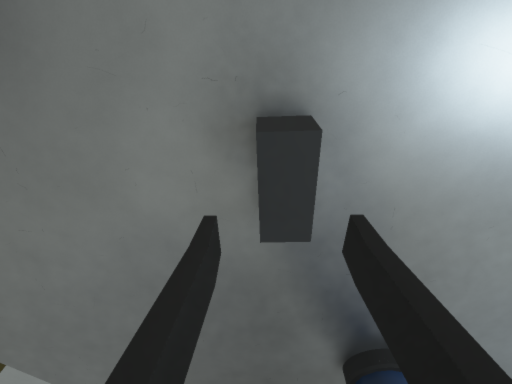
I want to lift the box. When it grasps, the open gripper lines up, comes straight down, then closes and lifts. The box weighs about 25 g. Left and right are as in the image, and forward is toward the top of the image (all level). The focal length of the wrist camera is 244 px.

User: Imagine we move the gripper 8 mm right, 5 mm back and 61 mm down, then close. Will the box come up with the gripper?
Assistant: Yes.

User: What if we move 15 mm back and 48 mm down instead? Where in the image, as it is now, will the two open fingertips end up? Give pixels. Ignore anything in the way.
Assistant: (230, 203) and (319, 203)

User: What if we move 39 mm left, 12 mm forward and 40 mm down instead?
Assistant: (161, 174) and (261, 172)

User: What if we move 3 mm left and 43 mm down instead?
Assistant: (224, 189) and (319, 188)
